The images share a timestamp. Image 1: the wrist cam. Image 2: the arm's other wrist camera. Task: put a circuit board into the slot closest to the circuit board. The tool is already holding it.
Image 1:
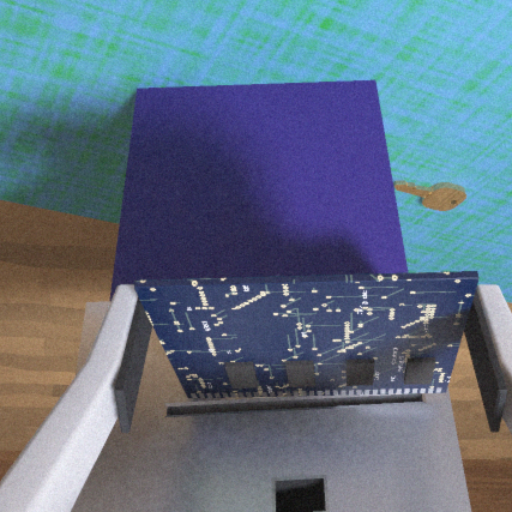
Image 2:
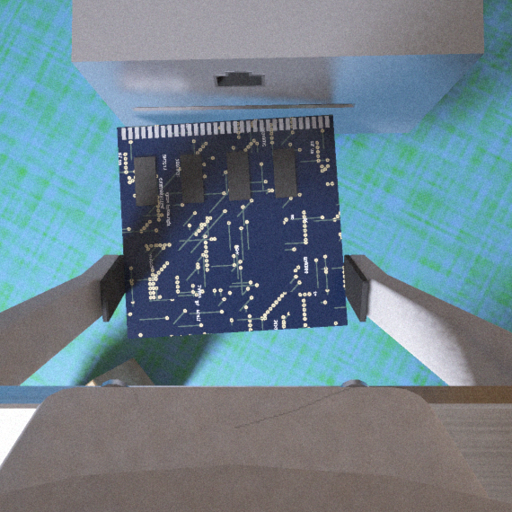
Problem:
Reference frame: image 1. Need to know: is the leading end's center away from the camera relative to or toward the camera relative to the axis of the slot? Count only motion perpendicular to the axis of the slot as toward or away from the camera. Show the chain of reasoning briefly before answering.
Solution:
Image 1: leading end at x=316, y=392, slot at x=295, y=403
Image 2: leading end at x=225, y=121, slot at x=242, y=107
Let g be the gap along the axis, d the offset away from image 1's camera, and s the offset to the right in image 1
s ≈ 5.1 mm
In image 1 it looks 2.5 mm out along the axis: 0.3 g + 0.95 d - 0.04 s = 2.5
In image 2 it looks 4.2 mm out along the axis: 0.95 g + 0.32 d - 0.03 s = 4.2
Solving: g = 4.1 mm, d = 1.6 mm
Answer: away
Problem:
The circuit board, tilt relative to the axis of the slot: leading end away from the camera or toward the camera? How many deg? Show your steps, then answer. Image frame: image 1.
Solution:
Leading end at x=316, y=392
50 mm back along its center line: x=308, y=310
If it were straight, that would be at x=322, y=309
The difference has a component of 1.3 px toward the camera
At about 4.73 px/mm, that's 1.3 / 4.73 = 0.3 mm
Its rear end leans asin(0.3 / 50) = 0° that way
Answer: 0°
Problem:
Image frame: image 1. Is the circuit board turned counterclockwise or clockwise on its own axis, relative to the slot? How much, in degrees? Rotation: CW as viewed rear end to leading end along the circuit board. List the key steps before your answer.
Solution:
Across its leading end, its midline runs from x=192, y=395 to x=440, y=389
Matched to the slot, that would run from x=192, y=401 to x=439, y=383
So it's rolled about 3° clockwise
Answer: clockwise, 3°
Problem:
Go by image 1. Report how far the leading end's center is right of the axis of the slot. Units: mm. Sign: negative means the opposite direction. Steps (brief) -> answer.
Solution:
Leading end at x=316, y=392, slot at x=295, y=403
Gap along the axis ≈ 4.0 mm
Pushed straight in, it lands at x=315, y=397
Its miss has a component of 19.8 px right
Scale that way ≈ 3.86 px/mm
Offset = 19.8 / 3.86 = 5.1 mm
Answer: +5.1
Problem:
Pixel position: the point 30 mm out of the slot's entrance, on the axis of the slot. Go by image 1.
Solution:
x=296, y=359
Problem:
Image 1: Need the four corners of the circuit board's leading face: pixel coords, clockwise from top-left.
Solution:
x=193, y=392, x=440, y=386, x=441, y=393, x=192, y=398
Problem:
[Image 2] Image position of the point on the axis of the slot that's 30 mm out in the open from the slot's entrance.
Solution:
x=242, y=205
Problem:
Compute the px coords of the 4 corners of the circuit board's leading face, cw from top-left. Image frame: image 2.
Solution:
x=120, y=126, x=329, y=114, x=328, y=116, x=121, y=128
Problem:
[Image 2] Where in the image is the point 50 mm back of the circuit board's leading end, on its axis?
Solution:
x=234, y=284
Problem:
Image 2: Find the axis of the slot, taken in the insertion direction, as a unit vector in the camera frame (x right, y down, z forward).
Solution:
[0.00, -1.00, 0.05]
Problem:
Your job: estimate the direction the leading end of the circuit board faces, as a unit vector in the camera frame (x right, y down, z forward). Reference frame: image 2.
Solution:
[-0.06, -1.00, 0.05]
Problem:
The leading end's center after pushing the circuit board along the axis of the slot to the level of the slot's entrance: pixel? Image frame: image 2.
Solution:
x=225, y=108
